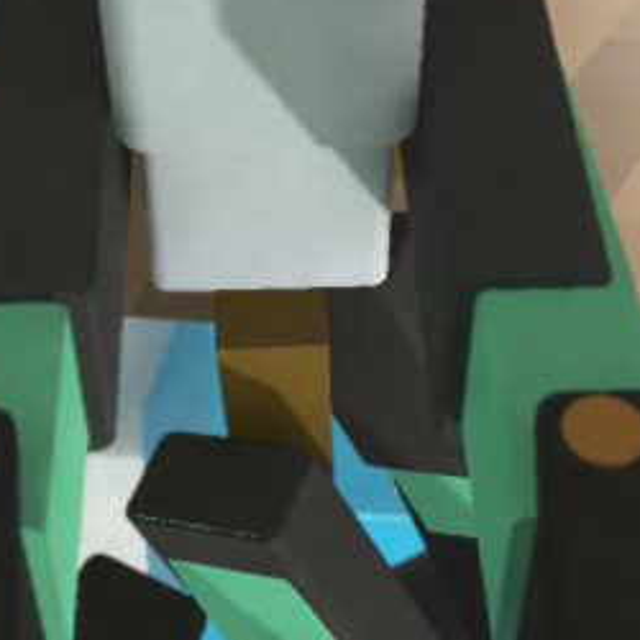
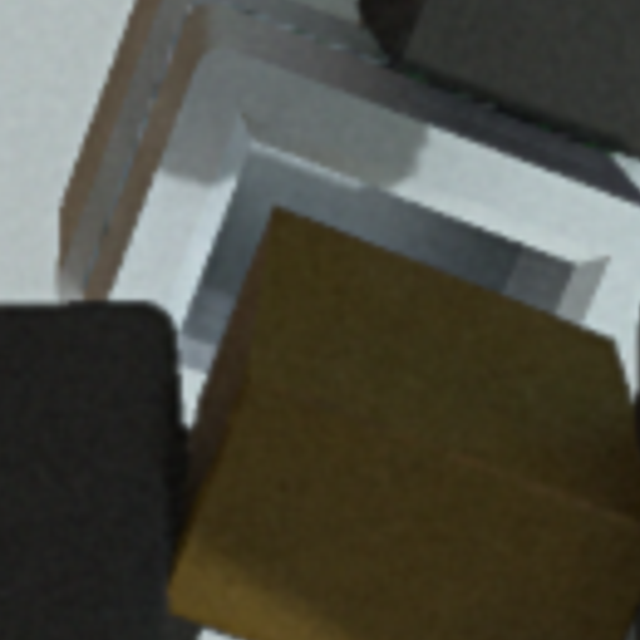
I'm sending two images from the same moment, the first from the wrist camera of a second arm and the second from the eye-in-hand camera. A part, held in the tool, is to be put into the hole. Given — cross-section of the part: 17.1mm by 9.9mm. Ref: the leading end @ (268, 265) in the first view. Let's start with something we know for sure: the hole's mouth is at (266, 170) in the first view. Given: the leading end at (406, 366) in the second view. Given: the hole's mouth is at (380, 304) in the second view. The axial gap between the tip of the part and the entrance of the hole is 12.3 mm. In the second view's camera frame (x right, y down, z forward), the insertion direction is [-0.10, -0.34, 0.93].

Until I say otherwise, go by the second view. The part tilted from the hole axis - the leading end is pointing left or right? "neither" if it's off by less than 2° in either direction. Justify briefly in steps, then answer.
Leading end at (406, 366)
20 mm back along its center line: (410, 494)
If it were straight, that would be at (456, 492)
The difference has a component of 45.8 px left
At about 24.5 px/mm, that's 45.8 / 24.5 = 1.9 mm
Its rear end leans asin(1.9 / 20) = 5° that way, so its leading end points right
Answer: Right
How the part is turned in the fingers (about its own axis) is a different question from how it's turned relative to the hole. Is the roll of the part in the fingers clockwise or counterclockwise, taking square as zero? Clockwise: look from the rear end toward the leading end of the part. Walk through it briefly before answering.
Across its leading end, its midline runs from (235, 300) to (573, 431)
Square in the fingers, that would run from (224, 372) to (588, 360)
So it's rolled about 24° clockwise
Answer: Clockwise
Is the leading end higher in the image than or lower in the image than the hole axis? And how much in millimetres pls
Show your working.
Leading end at (406, 366), hole at (380, 304)
Gap along the axis ≈ 12.3 mm
Pushed straight in, it lands at (381, 304)
Its miss has a component of 0.1 px up in the image
Scale that way ≈ 19.27 px/mm
Offset = 0.1 / 19.27 = 0.0 mm
Answer: 0.0 mm
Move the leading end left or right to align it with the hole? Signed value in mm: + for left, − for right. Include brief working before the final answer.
Leading end at (406, 366), hole at (380, 304)
Gap along the axis ≈ 12.3 mm
Pushed straight in, it lands at (381, 304)
Its miss has a component of 1.2 px right
Scale that way ≈ 19.63 px/mm
Offset = 1.2 / 19.63 = 0.1 mm
Answer: 0.1
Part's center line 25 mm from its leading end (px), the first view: (281, 407)
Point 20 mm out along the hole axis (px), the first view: (270, 318)
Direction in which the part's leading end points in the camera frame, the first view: [-0.07, -0.65, -0.76]
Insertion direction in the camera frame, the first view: [-0.04, -0.71, -0.70]
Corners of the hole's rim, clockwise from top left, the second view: (253, 144), (580, 269), (500, 456), (178, 339)
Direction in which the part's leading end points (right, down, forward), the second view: [0.00, -0.35, 0.94]
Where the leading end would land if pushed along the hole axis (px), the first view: (266, 170)
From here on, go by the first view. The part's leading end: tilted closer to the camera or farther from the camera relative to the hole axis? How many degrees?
Closer, 5°
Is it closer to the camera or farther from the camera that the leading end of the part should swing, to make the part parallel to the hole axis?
Farther
